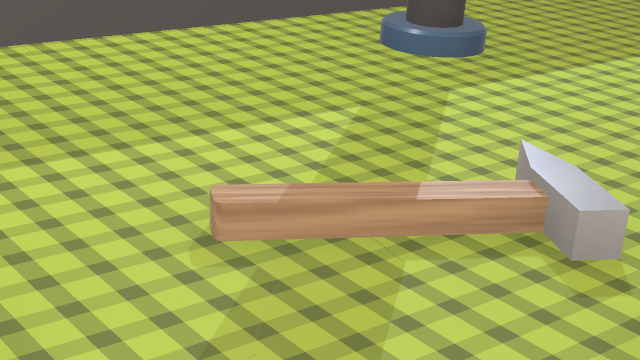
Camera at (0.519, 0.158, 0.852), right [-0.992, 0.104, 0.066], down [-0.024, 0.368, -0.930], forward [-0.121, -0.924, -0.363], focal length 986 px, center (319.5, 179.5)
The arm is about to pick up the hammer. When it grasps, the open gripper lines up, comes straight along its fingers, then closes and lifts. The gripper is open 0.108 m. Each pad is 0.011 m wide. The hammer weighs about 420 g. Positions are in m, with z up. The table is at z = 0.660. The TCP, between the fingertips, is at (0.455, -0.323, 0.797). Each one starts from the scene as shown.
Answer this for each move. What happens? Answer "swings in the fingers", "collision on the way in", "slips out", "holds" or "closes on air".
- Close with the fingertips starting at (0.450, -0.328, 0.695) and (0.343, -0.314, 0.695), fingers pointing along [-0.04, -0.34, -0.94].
closes on air
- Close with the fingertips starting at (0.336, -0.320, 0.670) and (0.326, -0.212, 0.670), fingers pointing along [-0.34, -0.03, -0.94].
collision on the way in
